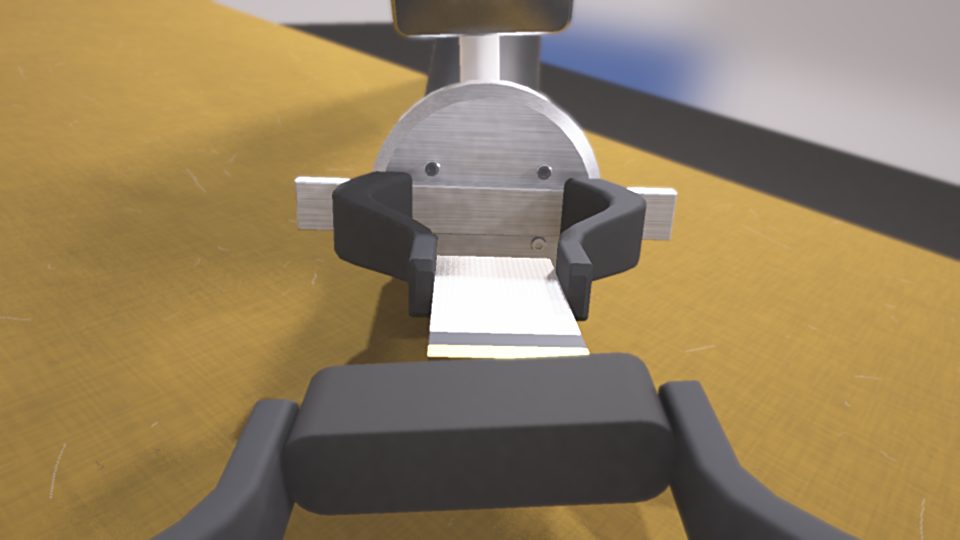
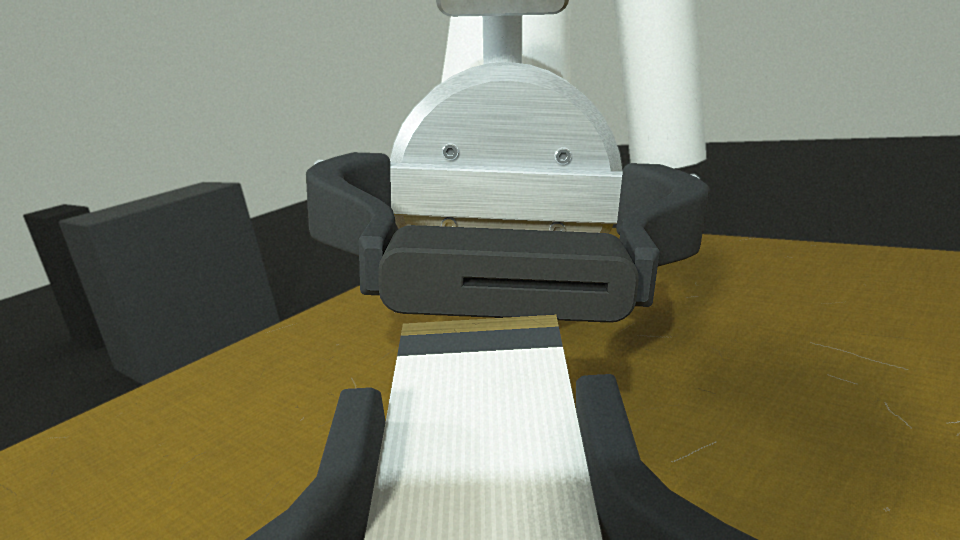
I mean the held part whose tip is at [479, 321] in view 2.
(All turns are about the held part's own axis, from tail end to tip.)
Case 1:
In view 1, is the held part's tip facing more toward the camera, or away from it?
toward
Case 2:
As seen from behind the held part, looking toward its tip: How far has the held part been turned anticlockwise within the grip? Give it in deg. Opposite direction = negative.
0.0
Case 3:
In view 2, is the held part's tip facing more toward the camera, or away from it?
away
